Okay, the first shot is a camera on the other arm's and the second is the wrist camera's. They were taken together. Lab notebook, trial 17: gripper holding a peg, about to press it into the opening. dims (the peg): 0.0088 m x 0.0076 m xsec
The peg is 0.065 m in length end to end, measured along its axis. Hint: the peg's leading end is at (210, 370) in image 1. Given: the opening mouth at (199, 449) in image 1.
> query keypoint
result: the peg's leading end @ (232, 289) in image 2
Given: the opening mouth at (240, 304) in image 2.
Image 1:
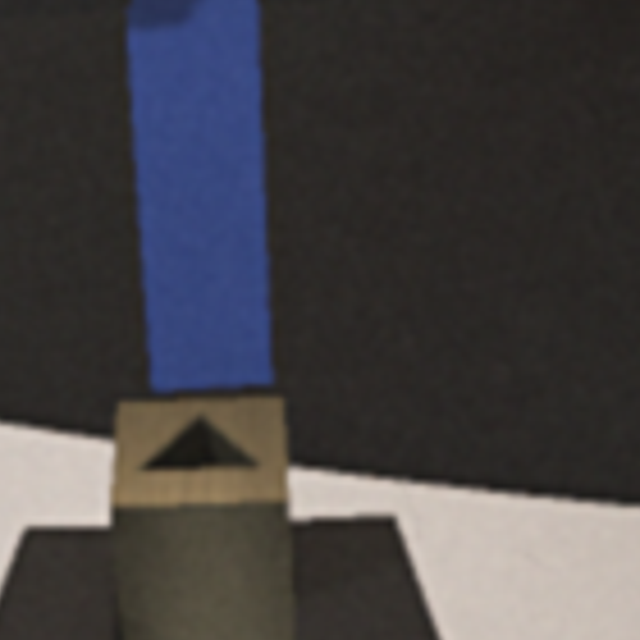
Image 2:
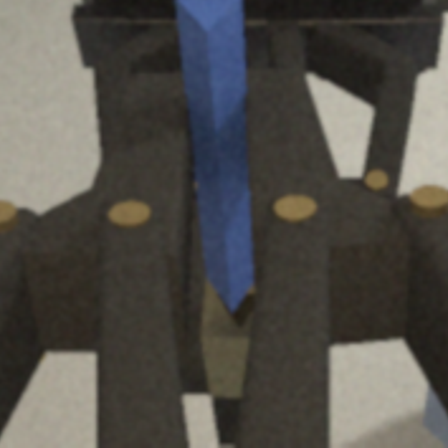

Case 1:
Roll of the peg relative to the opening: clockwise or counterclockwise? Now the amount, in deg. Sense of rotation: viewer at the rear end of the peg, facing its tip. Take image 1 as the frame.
3.3° counterclockwise
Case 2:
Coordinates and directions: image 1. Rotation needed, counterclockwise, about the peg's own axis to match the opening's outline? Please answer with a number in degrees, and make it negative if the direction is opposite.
-3.3
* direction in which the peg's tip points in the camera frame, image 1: [0.02, 0.95, 0.30]
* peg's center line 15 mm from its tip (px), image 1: (200, 188)
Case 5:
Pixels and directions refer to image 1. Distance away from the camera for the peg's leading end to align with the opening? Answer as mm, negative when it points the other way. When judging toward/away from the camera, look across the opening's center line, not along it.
-1
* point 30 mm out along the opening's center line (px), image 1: (178, 82)
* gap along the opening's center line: 6 mm
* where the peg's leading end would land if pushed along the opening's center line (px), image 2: (233, 308)
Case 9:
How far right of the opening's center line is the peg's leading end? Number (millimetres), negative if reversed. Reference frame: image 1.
1
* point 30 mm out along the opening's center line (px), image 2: (231, 203)
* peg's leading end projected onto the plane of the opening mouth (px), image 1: (214, 442)
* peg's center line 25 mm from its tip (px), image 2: (224, 202)
